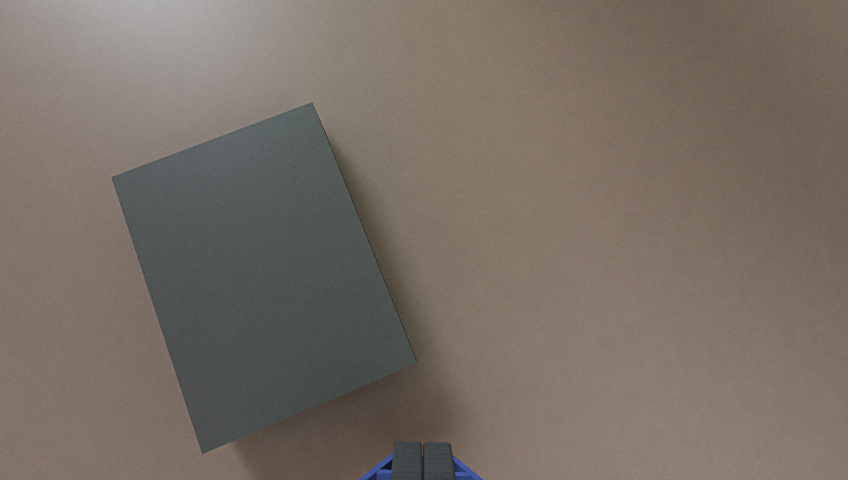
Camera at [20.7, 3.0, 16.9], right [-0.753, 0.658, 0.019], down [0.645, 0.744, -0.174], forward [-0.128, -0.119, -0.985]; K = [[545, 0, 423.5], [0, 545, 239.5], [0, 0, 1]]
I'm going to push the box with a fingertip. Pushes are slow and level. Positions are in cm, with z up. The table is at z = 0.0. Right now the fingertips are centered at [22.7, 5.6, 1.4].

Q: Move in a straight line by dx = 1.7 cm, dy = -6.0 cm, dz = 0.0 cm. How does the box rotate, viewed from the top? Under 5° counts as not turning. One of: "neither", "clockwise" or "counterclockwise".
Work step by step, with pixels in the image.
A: The push goes from [422, 457] to [235, 329].
In the image, it goes mostly left.
The center of mass is at [270, 272].
The push's line passes below the center of mass.
Pushing left, below the center of mass, turns it clockwise.
Answer: clockwise

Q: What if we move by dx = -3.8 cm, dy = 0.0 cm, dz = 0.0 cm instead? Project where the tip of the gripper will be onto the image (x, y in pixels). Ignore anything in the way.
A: [524, 363]
